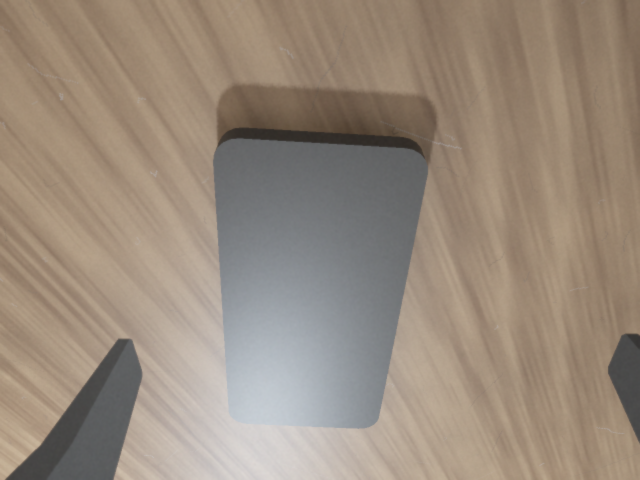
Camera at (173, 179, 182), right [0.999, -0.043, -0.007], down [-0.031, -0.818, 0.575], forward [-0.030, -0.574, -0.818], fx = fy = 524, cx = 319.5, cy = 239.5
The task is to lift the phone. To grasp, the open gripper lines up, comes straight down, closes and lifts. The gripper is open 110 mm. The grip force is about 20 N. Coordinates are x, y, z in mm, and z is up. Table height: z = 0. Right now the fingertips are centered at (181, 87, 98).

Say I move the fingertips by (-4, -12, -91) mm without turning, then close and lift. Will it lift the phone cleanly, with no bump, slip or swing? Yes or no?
Yes

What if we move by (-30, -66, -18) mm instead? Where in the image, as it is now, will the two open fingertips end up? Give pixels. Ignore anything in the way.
(112, 453) and (442, 451)
